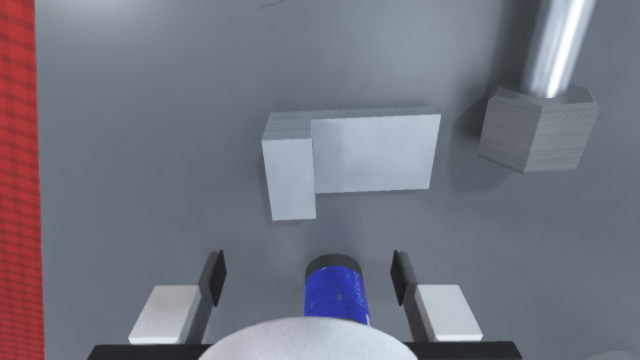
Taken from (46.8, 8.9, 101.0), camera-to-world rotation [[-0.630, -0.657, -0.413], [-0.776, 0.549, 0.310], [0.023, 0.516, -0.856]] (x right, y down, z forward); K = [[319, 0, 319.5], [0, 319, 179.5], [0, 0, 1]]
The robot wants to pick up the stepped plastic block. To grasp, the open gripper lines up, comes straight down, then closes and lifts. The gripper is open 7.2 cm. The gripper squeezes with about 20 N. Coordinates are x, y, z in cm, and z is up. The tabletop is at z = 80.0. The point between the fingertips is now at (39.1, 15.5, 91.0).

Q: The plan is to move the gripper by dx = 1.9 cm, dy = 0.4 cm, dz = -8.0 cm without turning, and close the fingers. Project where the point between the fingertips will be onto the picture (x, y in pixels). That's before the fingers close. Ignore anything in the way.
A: (285, 153)

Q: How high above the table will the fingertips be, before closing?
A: 3.0 cm

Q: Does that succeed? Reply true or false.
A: true
